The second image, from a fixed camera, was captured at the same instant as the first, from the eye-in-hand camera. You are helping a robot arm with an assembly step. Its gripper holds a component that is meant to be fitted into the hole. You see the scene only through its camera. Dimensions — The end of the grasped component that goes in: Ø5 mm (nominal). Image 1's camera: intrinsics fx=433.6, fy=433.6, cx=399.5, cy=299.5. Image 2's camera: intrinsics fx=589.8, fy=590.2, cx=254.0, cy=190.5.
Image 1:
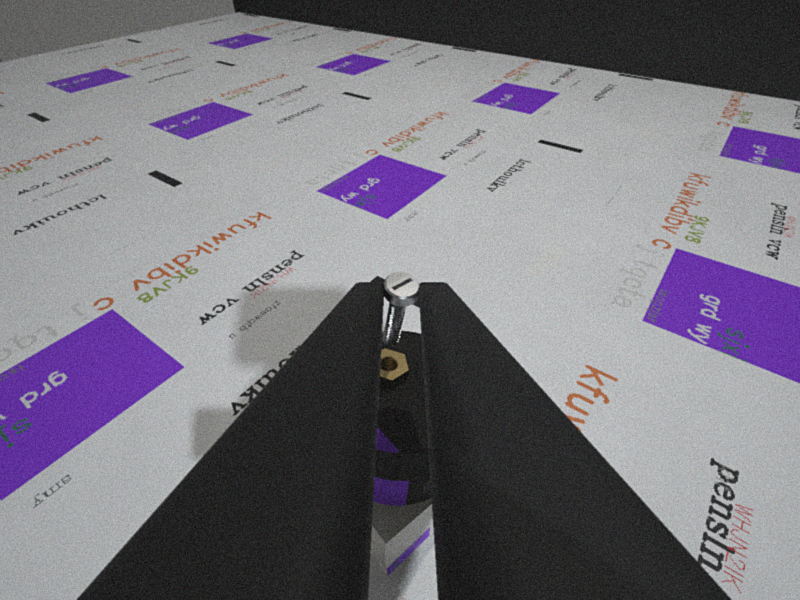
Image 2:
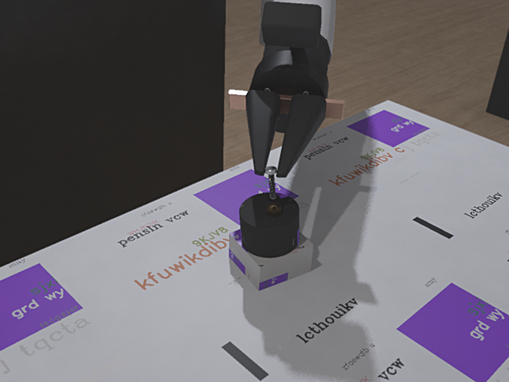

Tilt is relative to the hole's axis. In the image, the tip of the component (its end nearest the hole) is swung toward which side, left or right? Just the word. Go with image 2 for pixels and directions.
right

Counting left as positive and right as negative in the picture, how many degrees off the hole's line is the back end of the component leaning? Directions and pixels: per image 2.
3°

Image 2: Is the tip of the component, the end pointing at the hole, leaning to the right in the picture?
Yes

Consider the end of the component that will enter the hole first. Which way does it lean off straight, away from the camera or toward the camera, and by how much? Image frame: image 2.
Toward the camera, 11°
